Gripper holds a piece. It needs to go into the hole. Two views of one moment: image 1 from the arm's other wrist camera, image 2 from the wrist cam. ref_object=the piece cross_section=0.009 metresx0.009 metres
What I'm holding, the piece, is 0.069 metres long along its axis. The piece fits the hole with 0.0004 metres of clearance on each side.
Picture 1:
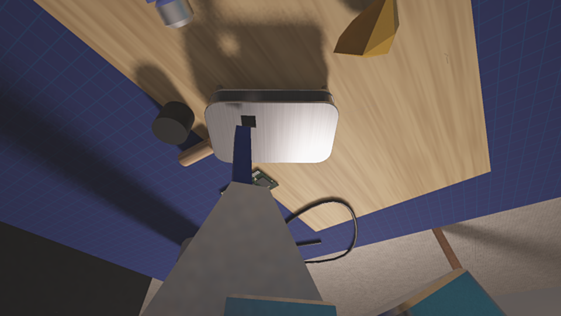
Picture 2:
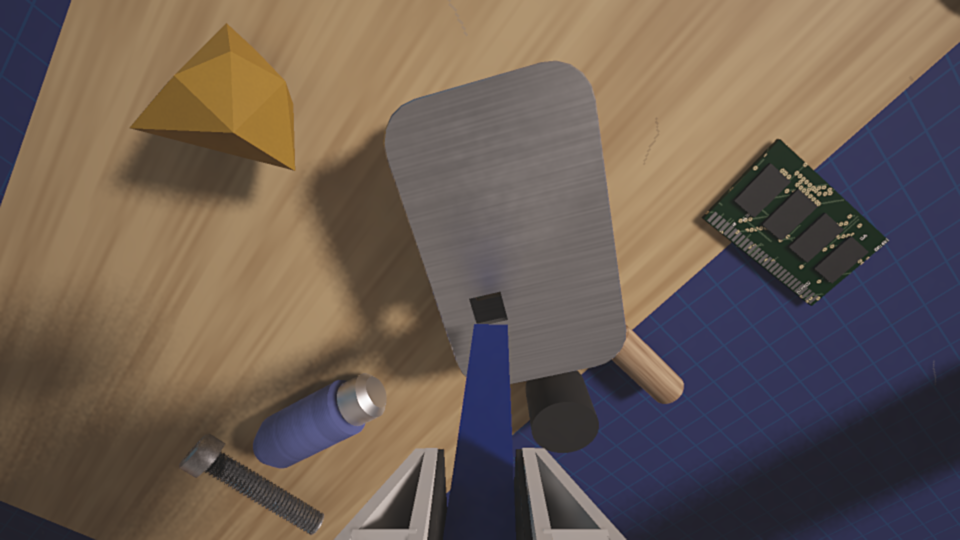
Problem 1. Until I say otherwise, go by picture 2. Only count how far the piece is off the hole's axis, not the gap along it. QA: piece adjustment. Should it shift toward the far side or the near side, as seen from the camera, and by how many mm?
Near side, 2.9 mm

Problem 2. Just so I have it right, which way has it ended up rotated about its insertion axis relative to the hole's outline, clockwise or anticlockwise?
Clockwise

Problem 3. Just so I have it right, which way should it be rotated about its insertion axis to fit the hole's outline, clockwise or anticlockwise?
Anticlockwise

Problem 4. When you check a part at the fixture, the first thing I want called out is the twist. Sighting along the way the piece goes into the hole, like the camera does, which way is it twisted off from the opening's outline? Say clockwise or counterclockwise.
clockwise

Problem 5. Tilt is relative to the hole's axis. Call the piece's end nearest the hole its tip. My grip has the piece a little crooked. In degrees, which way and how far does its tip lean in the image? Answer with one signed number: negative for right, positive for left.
-2.5°

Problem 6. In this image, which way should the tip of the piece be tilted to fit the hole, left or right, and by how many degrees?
Left, 2.5 degrees

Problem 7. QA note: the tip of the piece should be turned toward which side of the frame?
Left

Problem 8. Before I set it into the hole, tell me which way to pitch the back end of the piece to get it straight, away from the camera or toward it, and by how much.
Away from the camera by 5.1°
